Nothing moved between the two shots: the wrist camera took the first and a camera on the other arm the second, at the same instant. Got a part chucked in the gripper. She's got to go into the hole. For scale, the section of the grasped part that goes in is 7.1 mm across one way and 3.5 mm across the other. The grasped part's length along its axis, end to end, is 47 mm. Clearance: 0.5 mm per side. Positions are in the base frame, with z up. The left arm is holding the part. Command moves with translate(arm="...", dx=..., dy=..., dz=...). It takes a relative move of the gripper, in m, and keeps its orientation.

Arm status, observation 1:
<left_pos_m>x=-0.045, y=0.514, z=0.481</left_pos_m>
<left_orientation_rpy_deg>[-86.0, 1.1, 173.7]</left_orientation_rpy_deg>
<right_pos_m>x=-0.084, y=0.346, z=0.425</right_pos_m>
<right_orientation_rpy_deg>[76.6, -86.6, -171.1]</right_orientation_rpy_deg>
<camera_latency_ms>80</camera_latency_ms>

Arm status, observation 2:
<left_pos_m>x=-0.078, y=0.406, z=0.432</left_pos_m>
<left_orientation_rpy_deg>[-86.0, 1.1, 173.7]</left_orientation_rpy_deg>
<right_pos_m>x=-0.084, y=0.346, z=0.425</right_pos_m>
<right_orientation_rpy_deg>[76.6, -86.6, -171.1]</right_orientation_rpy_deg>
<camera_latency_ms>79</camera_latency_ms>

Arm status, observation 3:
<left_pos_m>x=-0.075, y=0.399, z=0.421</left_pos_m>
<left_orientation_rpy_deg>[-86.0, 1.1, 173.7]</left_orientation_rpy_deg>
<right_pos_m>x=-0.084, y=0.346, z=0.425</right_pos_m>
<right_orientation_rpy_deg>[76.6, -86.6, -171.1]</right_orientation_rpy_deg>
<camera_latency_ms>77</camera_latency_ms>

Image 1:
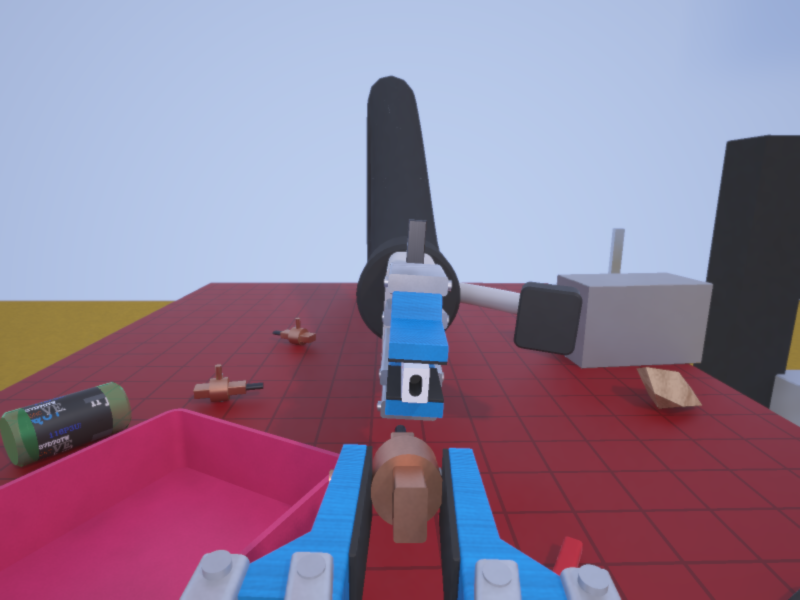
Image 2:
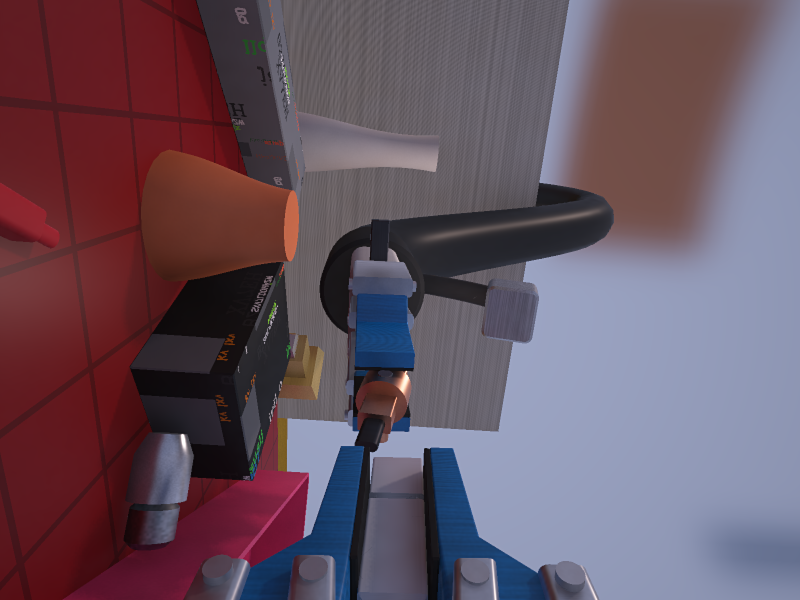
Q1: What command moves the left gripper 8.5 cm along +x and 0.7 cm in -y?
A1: translate(arm="left", dx=0.085, dy=-0.007, dz=0.000)
